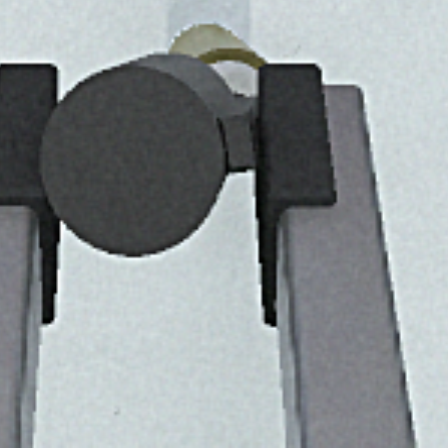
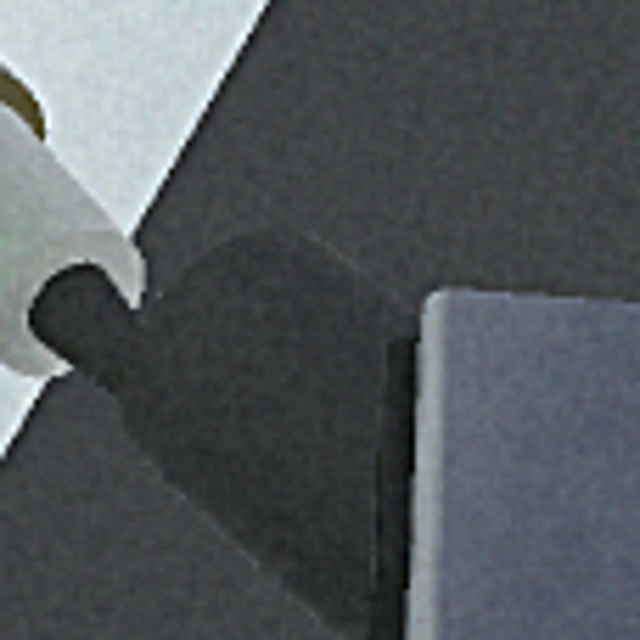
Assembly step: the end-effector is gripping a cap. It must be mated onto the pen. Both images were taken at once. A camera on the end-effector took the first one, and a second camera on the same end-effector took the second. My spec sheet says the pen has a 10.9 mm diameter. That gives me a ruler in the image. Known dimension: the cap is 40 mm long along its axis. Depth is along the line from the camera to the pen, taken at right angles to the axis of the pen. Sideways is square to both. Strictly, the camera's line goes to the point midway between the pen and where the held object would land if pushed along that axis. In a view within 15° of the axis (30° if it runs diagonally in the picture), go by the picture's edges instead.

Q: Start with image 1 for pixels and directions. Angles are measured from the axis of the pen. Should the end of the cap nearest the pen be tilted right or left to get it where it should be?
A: left

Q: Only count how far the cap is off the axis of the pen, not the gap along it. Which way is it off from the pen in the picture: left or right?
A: Left
